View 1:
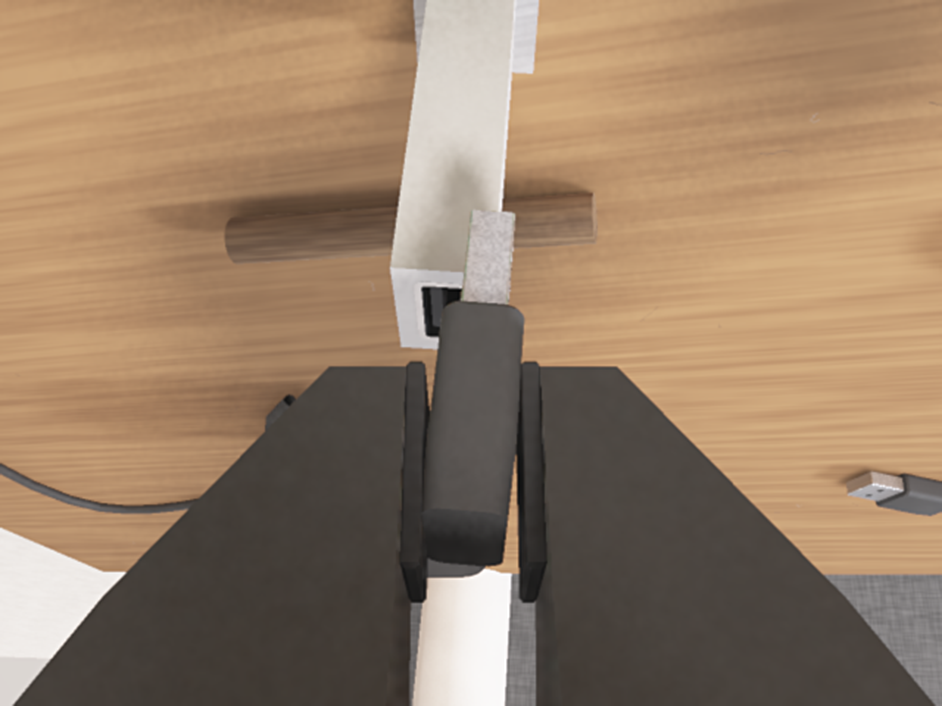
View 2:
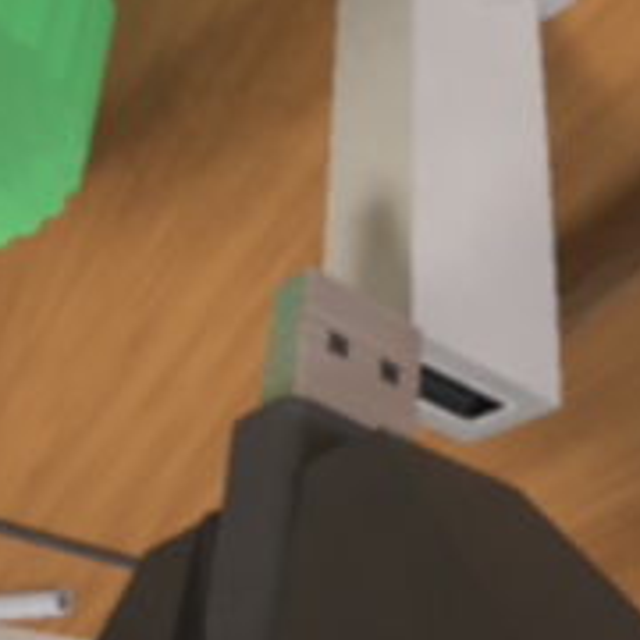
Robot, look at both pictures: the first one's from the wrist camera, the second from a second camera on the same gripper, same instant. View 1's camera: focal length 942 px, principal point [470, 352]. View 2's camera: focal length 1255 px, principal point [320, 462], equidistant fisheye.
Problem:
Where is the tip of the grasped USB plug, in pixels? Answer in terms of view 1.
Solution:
[491, 245]
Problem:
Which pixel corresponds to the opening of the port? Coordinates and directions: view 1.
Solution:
[444, 313]
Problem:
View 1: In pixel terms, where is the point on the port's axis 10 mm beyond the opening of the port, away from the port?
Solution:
[436, 387]
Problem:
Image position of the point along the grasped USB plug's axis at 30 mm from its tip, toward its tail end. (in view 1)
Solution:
[466, 513]
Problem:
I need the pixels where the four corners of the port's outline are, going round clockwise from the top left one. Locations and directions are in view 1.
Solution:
[420, 285], [464, 287], [465, 339], [425, 336]
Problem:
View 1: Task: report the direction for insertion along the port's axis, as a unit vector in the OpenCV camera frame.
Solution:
[0.08, -0.89, 0.46]
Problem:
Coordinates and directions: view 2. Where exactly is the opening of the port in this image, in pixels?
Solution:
[442, 391]
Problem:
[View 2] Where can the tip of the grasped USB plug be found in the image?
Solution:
[350, 306]
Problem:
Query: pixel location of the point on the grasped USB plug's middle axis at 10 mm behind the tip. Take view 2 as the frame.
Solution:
[339, 418]
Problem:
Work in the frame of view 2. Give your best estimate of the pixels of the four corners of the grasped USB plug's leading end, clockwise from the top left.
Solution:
[273, 284], [311, 262], [424, 327], [385, 346]
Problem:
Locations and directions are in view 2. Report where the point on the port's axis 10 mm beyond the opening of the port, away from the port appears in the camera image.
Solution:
[441, 494]
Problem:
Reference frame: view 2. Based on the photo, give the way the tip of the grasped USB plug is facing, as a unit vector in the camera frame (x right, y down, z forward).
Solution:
[0.09, -0.90, 0.43]
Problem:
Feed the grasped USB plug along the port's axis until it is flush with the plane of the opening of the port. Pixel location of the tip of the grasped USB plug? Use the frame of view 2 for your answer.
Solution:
[350, 301]
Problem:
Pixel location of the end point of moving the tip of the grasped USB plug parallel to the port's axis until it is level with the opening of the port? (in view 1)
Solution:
[491, 241]
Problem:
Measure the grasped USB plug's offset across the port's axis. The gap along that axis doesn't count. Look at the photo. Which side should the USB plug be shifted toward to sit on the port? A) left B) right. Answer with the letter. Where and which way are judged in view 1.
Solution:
A
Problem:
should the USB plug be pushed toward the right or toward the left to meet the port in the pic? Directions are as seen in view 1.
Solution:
toward the left
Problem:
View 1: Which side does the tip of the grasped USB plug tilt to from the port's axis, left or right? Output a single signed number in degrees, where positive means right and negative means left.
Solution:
1
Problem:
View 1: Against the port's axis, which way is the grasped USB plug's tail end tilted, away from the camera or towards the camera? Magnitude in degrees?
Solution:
Towards, 3°
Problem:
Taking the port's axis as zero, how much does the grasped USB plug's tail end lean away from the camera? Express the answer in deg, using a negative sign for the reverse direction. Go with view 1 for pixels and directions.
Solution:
-3
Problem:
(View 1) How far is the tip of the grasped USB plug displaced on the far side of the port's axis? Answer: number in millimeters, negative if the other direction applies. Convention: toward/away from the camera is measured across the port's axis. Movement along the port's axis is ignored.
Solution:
-16.3
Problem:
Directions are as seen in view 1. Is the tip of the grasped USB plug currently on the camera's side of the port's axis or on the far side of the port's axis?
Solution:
Camera's side
